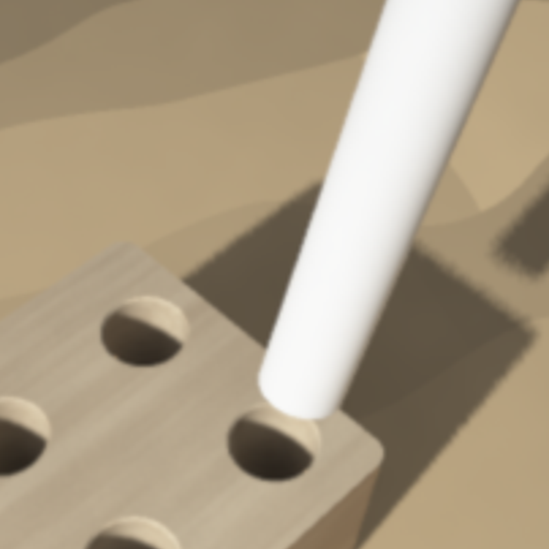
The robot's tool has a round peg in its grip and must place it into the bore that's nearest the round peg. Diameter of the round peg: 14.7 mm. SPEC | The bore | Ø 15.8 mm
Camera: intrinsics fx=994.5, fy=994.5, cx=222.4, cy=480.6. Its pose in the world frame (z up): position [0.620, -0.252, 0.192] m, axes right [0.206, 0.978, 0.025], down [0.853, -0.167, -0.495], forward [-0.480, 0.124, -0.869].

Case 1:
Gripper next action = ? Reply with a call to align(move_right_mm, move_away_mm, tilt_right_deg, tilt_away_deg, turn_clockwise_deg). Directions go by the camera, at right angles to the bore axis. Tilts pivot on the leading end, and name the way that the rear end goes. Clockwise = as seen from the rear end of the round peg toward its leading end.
align(-3.3, -3.8, -9, -11, 0)
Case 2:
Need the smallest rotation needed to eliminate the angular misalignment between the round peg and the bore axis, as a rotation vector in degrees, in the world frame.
[13, 7, 0]
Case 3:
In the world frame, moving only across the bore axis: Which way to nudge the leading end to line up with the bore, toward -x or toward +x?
+x
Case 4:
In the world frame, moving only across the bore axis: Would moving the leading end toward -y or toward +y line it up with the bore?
-y
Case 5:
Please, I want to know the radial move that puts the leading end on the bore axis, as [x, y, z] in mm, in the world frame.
[2.4, -4.5, 0.0]
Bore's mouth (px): (273, 441)
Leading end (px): (301, 386)
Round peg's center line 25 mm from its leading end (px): (346, 270)
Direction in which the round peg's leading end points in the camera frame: [-0.21, 0.62, 0.76]
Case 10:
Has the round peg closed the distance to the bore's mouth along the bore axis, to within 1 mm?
No
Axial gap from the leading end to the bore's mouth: 12 mm
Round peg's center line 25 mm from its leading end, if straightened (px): (317, 287)
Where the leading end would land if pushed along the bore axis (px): (294, 426)
